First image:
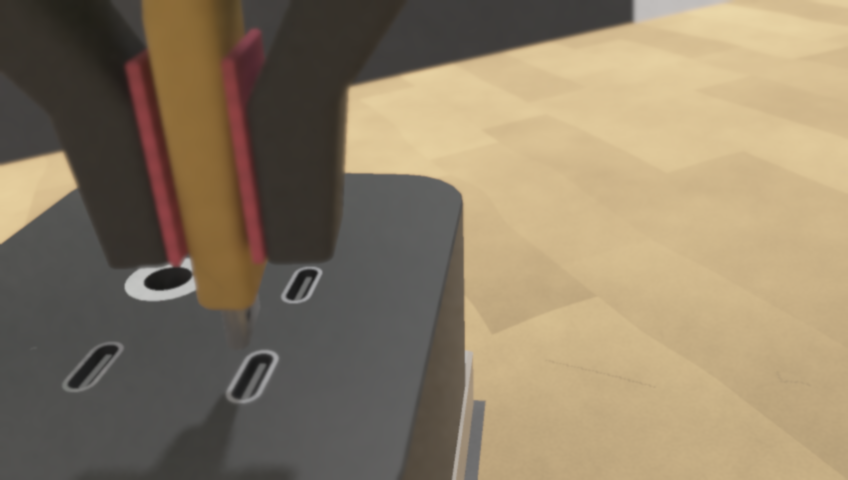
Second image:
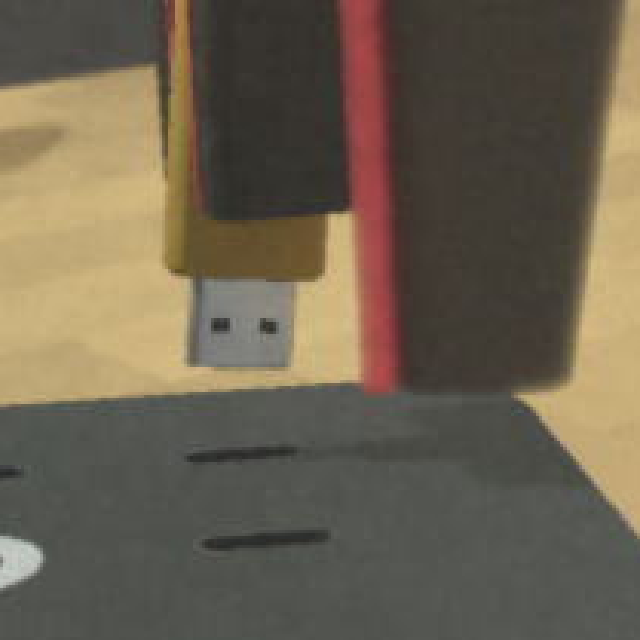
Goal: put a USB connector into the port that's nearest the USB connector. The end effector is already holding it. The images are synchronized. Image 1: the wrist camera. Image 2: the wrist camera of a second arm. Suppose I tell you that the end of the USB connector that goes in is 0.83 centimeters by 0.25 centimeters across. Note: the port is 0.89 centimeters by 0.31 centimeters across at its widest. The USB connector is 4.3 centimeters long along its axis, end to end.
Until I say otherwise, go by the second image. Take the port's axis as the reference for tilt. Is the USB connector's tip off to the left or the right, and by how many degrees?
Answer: The left, 5.9°
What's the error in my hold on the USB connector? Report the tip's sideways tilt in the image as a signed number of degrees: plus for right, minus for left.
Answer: -5.9°
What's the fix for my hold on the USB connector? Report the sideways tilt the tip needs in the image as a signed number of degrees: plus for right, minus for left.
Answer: 5.9°
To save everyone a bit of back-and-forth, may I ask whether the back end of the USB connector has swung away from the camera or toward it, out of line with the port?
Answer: Away
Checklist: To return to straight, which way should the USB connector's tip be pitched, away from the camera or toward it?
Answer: The tip should be pitched 4.3° away from the camera.
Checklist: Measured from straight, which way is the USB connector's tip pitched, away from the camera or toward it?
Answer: The tip is pitched 4.3° toward the camera.
